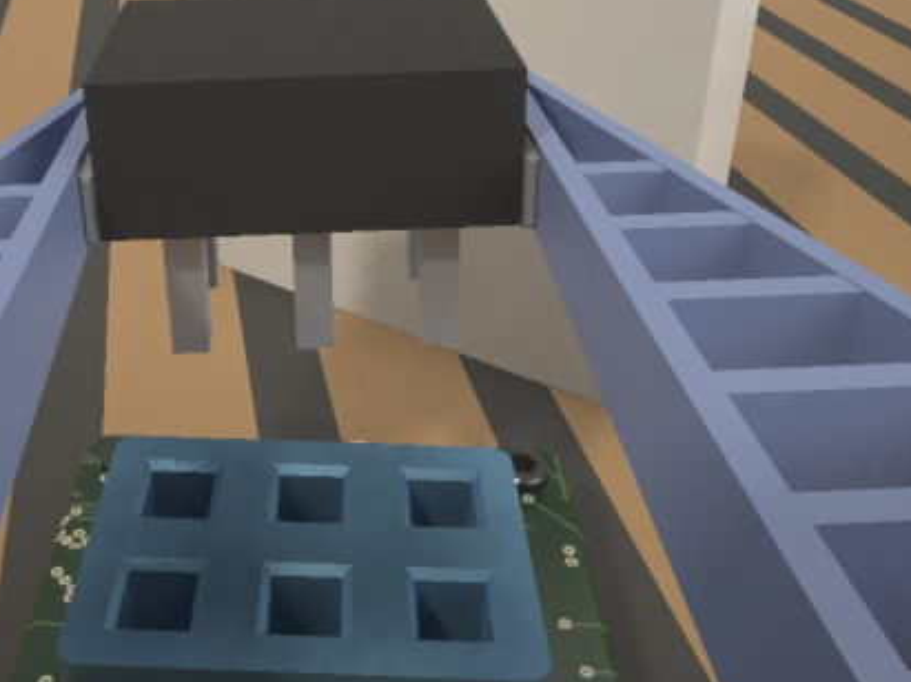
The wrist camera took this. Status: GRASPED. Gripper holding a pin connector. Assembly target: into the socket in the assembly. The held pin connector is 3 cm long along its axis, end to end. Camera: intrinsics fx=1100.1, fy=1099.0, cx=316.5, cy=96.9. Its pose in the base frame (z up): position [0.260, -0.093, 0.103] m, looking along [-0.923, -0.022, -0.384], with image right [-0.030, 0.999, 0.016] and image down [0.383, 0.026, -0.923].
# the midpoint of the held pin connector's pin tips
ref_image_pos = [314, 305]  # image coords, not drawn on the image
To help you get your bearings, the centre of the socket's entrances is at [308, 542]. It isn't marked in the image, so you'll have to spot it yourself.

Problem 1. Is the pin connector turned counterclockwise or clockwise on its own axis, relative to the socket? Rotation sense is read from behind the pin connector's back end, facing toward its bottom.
counterclockwise
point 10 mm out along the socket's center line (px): [309, 449]
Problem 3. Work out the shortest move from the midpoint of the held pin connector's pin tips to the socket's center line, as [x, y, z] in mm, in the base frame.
[23.8, 0.4, 0.0]
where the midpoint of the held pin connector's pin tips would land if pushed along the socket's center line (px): [312, 372]
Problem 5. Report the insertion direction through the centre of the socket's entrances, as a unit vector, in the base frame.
[0.00, 0.00, -1.00]
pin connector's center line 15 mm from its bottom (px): [309, 173]
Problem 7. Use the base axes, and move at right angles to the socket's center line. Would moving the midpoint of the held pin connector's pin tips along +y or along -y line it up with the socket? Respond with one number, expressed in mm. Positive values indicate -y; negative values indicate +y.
-0.4
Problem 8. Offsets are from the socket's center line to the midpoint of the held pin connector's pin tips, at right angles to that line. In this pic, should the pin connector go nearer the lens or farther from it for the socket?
Nearer
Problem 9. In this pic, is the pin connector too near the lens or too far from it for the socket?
Too far
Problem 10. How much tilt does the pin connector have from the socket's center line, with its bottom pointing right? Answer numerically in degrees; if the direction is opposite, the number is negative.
3
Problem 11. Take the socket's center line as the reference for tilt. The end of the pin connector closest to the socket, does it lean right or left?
It leans right.
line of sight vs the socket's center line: 45°
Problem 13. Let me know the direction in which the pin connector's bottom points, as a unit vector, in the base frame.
[0.03, 0.05, -1.00]
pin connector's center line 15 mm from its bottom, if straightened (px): [316, 175]
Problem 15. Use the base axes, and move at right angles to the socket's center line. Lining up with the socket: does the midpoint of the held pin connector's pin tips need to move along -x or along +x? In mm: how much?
23.8 mm +x
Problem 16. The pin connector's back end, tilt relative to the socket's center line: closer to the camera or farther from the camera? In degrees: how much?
2° farther
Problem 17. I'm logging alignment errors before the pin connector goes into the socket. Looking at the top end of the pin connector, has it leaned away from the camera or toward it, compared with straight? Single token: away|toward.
away
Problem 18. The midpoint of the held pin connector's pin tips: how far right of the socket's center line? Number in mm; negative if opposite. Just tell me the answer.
0.2
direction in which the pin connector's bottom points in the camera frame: [0.03, 0.93, 0.36]
